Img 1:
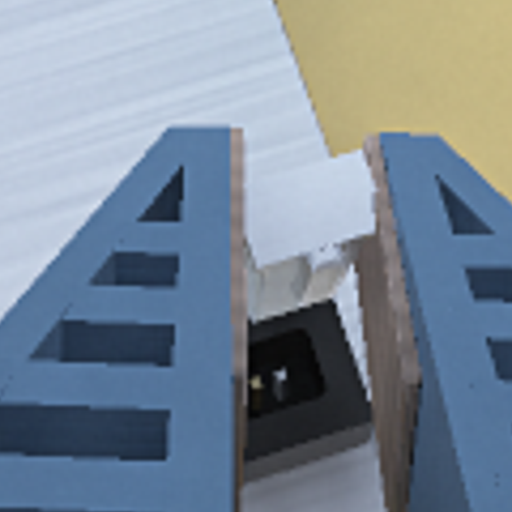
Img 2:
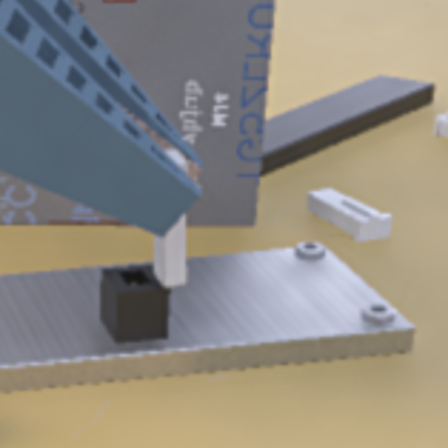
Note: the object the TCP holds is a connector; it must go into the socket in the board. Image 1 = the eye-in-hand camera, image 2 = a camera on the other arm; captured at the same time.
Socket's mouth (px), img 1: [268, 375]
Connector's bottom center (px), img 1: [285, 281]
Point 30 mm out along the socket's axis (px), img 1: [264, 269]
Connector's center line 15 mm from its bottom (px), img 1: [298, 240]
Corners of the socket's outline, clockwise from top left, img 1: [208, 356], [306, 325], [329, 394], [229, 426]
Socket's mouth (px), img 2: [135, 277]
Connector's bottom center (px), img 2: [170, 279]
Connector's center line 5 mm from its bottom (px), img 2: [170, 255]
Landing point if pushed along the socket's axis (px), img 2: [170, 281]
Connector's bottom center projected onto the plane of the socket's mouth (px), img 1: [285, 282]
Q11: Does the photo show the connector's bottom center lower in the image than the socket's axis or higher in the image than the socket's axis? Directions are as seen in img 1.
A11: Higher
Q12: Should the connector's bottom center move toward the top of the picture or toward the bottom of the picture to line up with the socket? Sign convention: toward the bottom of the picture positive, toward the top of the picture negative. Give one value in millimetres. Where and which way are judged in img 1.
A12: 7
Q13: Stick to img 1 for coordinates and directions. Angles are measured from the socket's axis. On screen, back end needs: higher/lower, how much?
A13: Higher, 4°
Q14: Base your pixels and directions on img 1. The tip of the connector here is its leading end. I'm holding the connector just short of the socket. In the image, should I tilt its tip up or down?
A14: Down
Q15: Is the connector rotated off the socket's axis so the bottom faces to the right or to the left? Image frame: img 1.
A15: Left
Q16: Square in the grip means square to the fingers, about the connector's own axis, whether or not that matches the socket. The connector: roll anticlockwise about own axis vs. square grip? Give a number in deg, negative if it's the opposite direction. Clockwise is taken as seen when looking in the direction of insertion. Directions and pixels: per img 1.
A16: 19
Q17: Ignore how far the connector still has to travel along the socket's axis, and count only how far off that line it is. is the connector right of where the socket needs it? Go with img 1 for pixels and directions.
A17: yes
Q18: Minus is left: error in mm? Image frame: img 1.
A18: 2 mm
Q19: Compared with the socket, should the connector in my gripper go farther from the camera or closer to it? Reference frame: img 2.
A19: It should go farther from the camera.
